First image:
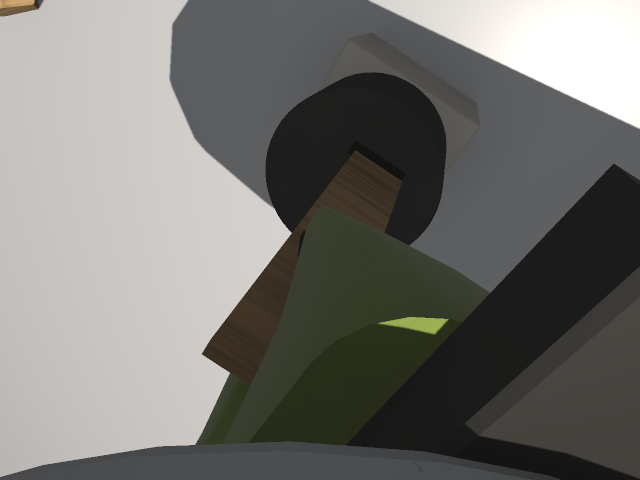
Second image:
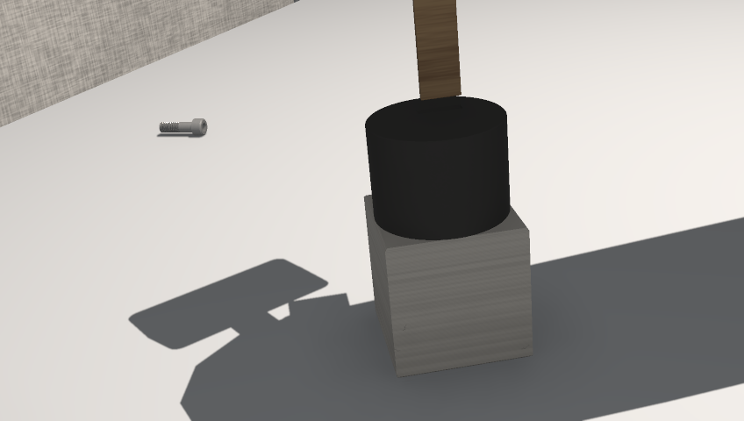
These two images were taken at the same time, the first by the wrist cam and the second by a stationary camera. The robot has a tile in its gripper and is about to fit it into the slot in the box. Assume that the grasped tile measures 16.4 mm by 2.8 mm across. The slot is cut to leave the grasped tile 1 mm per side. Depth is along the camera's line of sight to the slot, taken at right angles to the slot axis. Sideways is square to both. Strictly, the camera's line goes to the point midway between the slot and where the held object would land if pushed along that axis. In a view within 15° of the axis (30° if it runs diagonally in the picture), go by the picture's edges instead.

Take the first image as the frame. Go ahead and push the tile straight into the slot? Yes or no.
No. Shift the tile 1 mm left. Then guide it straight in.
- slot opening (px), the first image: [376, 163]
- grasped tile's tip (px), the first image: [376, 169]
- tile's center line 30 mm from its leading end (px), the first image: [357, 204]
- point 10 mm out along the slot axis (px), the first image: [371, 172]
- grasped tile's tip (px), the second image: [440, 96]
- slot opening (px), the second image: [439, 109]
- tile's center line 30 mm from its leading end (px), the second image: [435, 23]
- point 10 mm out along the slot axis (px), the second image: [437, 85]
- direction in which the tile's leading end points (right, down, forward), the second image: [0.09, 0.91, 0.40]
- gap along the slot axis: 5 mm
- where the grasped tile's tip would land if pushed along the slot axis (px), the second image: [441, 109]
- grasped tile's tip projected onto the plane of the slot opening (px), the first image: [378, 164]
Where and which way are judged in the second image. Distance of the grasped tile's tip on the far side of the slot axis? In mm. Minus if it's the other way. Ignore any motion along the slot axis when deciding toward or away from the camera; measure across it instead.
0
